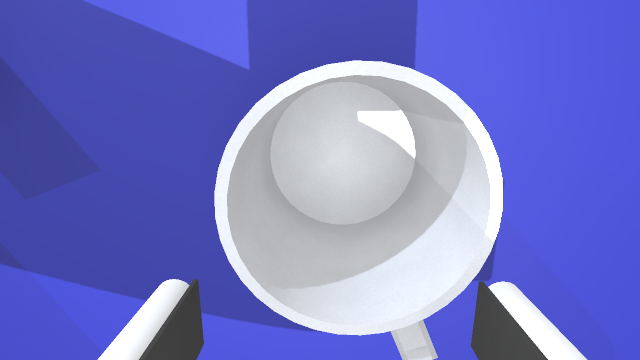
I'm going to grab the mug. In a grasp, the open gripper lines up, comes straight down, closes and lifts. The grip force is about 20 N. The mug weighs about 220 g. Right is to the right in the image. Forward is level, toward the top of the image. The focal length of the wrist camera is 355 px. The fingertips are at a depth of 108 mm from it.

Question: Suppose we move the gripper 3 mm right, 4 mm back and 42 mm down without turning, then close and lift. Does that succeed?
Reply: Yes.
